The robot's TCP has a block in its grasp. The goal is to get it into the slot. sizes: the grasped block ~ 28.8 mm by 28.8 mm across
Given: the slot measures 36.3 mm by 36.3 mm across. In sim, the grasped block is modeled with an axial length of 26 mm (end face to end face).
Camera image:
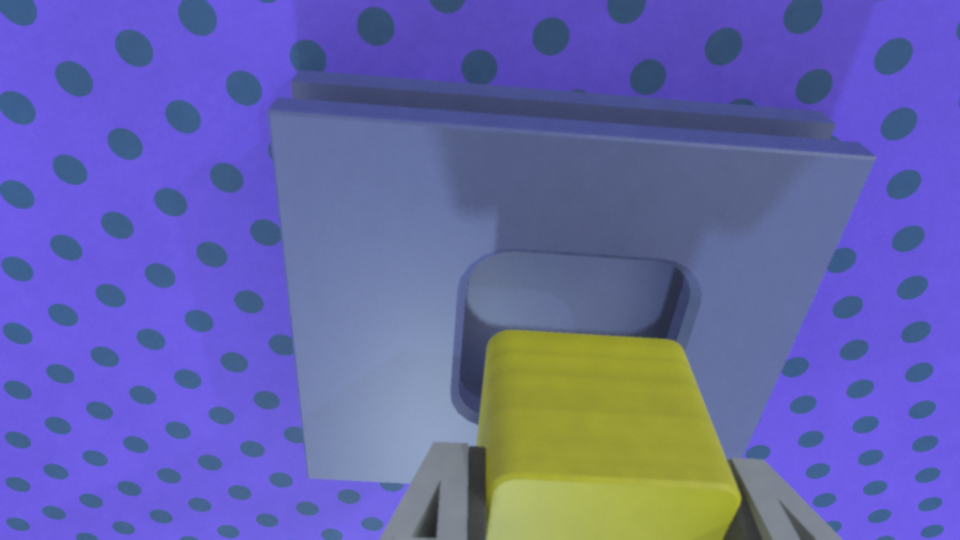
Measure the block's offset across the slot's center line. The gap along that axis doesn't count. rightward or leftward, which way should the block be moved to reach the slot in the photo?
rightward
